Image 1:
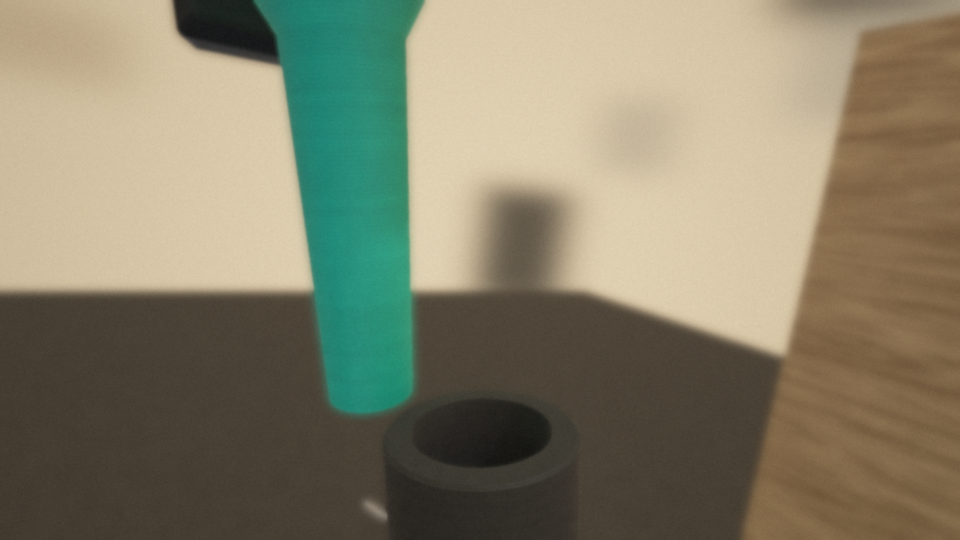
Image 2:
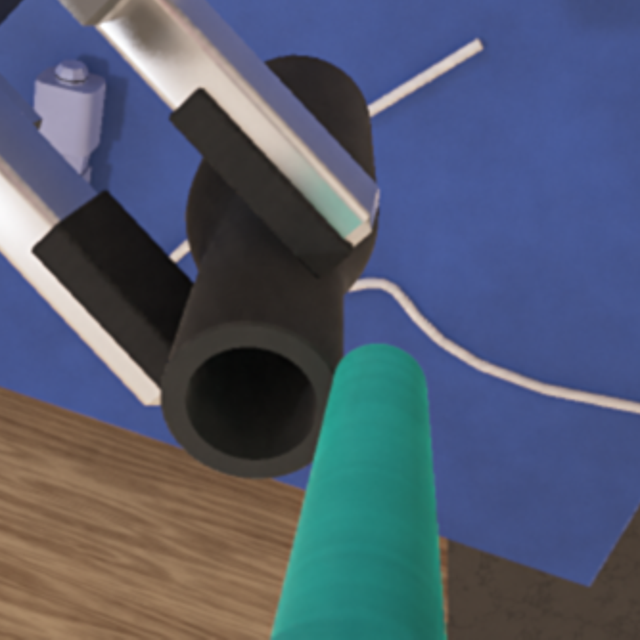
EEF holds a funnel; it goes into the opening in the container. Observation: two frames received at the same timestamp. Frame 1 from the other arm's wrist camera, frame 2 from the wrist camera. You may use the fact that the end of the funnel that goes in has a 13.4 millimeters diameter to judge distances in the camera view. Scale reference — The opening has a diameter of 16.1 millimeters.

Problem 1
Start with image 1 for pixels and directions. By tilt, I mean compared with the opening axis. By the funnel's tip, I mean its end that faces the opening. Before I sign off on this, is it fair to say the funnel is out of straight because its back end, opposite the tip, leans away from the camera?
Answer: No
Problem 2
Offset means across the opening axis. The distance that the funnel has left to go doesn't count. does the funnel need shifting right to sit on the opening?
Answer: yes
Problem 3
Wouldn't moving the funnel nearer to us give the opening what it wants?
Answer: Yes
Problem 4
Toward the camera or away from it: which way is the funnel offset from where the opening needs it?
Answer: Away
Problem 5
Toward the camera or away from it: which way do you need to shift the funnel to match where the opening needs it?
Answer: Toward
